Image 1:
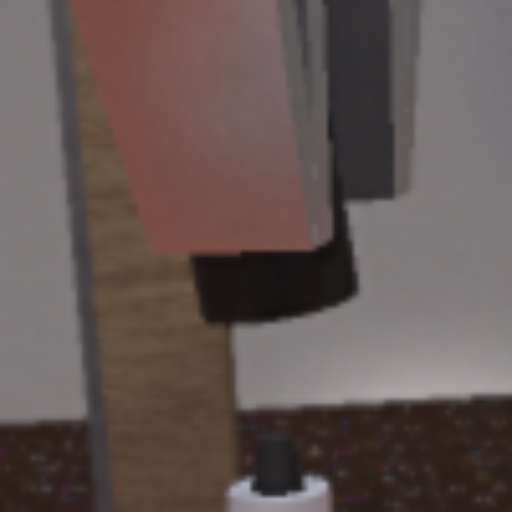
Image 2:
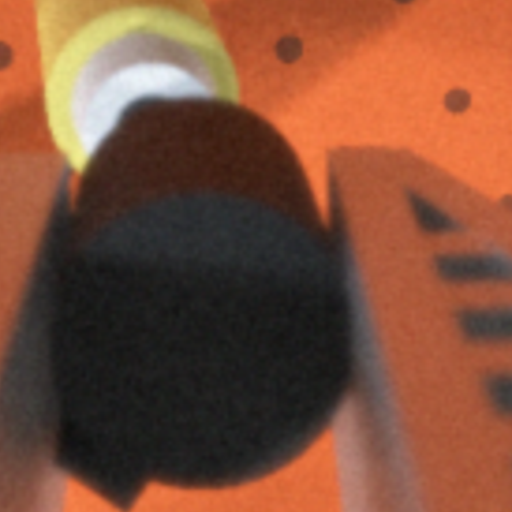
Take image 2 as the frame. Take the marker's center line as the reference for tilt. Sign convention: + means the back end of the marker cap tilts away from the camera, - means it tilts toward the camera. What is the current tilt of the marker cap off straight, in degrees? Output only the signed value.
-7

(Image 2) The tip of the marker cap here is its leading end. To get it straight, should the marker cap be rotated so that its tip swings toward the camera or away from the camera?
Toward the camera

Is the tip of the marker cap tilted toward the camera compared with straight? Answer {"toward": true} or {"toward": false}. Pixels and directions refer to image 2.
{"toward": false}

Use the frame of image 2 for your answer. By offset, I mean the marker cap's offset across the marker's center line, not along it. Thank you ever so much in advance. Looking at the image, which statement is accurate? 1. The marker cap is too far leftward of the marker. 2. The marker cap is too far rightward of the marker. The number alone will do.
2

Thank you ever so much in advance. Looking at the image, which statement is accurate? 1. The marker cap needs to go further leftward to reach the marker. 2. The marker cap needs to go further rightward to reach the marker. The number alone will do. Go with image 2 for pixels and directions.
1

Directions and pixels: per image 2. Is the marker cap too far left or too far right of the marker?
right

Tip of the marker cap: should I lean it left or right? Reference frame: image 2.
Left.

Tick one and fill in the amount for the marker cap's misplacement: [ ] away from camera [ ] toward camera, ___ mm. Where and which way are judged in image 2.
Away from camera, 1 mm
